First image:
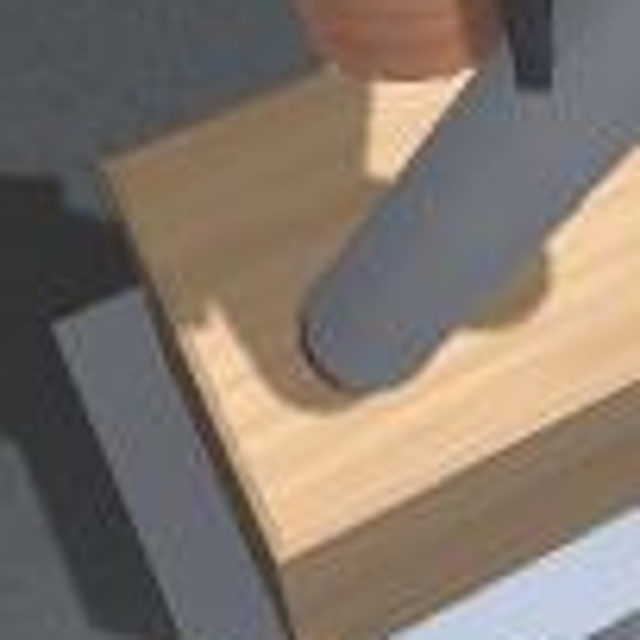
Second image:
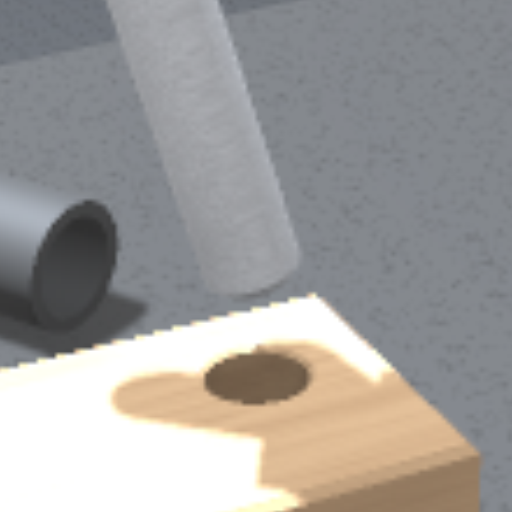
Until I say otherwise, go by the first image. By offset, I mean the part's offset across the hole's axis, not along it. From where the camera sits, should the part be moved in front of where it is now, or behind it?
behind
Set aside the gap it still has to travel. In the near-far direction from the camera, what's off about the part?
It's too near the camera.
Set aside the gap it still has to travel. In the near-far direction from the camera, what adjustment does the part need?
Move it farther from the camera.
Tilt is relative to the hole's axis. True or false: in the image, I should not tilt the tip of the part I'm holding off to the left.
True
